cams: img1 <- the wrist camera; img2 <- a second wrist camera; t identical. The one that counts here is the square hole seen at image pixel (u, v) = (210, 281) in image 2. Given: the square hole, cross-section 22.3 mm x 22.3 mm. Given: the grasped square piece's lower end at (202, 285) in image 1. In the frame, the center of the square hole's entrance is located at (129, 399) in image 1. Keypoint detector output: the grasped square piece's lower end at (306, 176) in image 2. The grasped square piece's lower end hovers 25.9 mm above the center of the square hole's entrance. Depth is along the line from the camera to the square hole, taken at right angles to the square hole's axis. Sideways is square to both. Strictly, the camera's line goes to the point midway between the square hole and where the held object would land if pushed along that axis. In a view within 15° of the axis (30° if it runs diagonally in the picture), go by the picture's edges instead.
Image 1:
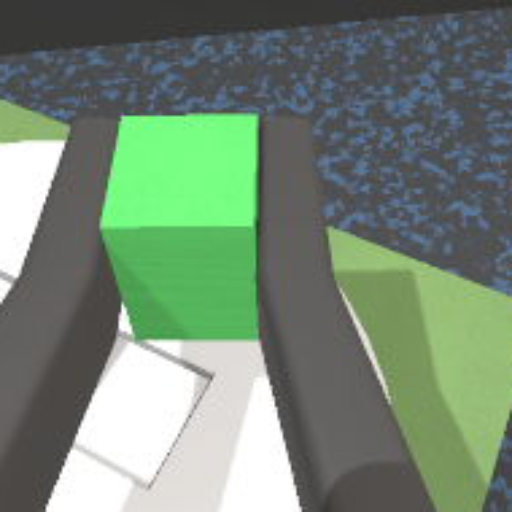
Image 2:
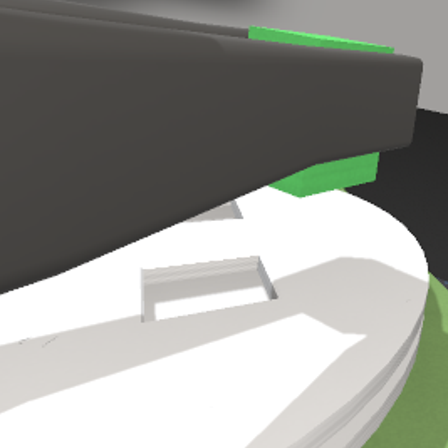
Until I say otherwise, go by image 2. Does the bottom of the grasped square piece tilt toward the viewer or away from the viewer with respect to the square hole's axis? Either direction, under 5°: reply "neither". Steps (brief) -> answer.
If it were straight, the grasped square piece would be seen about 73° from end-on
It's seen about 73° from end-on
Its tail end leans 73 - 73 = 0°
Final answer: neither
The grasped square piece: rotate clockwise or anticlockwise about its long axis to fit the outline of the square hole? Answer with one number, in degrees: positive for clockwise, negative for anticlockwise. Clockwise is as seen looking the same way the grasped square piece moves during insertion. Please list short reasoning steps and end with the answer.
Across its bottom, its midline runs from (264, 184) to (342, 169)
Matched to the square hole, that would run from (254, 178) to (353, 175)
So it's rolled about 26° anticlockwise
Final answer: 26
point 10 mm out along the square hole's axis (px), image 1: (120, 374)
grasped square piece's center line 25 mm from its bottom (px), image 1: (187, 190)
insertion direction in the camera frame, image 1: [0.02, 0.70, 0.72]
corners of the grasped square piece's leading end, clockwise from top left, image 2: (231, 172), (312, 159), (375, 180), (299, 198)
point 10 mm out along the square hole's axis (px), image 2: (216, 237)
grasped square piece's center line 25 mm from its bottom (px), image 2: (322, 60)
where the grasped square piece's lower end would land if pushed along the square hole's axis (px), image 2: (290, 292)
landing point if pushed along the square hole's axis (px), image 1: (214, 359)
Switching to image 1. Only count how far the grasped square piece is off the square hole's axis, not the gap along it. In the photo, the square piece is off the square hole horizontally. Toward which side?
The right side
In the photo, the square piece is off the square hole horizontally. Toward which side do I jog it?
The left side
